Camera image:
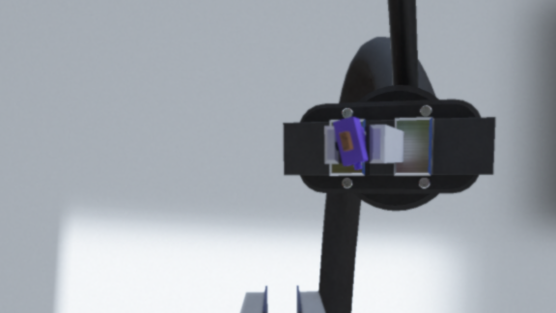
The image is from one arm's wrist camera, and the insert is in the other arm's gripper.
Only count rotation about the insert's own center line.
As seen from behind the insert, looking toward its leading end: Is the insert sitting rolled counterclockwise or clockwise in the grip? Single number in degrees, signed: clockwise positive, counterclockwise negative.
14
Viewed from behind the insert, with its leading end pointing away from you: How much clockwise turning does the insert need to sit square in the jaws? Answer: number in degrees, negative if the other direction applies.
-14
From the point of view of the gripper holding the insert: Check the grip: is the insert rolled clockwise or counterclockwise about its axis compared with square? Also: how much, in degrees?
14 degrees clockwise
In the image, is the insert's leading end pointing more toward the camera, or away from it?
toward
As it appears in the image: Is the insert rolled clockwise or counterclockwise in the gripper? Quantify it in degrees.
14 degrees counterclockwise
